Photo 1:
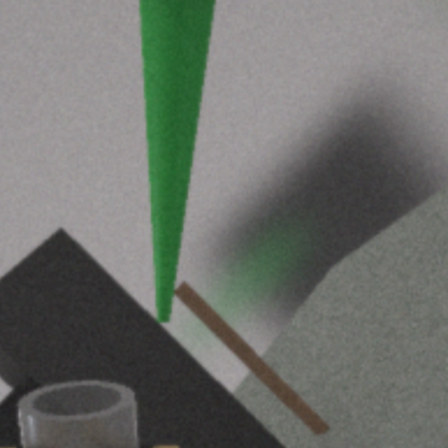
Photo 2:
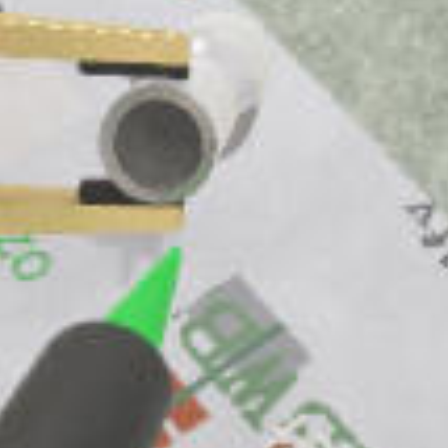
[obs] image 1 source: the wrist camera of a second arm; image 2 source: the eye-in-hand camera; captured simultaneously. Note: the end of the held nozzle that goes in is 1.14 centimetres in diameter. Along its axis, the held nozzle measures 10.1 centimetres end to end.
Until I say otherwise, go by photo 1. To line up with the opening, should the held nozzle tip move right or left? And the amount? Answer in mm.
left, 15.6 mm
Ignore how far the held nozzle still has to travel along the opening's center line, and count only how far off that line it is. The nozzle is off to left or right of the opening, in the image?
Right
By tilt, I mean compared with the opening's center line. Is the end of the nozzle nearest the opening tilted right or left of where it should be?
left
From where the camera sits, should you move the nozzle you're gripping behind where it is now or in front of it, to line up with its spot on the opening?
In front
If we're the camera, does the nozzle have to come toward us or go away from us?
toward us
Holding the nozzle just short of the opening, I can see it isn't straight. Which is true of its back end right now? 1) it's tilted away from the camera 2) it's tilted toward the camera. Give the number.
2
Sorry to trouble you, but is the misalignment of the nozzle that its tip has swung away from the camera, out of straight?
Yes
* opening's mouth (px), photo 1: [77, 399]
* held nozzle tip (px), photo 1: [163, 320]
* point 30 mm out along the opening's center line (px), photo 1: [60, 220]
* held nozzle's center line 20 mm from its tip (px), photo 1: [168, 201]
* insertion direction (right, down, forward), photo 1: [0.02, 0.94, 0.34]
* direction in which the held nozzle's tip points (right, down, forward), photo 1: [-0.07, 0.92, 0.39]
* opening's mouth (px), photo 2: [157, 145]
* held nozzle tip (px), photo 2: [176, 253]
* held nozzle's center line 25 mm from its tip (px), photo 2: [145, 309]
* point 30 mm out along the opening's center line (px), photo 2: [131, 177]
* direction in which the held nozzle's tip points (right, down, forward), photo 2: [0.10, -0.41, 0.90]
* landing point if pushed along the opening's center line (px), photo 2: [184, 236]
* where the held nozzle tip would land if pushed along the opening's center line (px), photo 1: [166, 387]
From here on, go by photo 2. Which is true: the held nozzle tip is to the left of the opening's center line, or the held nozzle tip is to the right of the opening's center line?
right
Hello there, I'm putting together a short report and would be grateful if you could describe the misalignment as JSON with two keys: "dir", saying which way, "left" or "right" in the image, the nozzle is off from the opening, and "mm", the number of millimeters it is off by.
{"dir": "right", "mm": 4.0}
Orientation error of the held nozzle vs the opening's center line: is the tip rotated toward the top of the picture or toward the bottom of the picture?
up
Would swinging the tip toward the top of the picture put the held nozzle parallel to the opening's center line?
no
